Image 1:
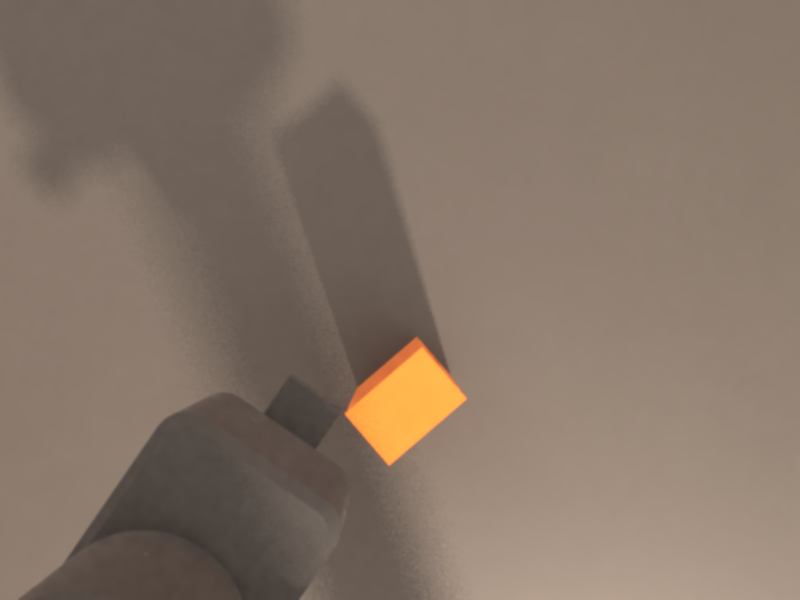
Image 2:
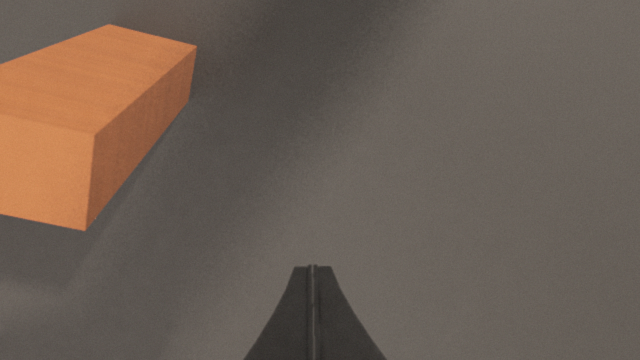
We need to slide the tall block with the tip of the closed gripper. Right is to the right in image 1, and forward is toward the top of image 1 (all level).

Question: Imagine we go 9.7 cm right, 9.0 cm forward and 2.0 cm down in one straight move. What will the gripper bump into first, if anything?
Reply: The tall block
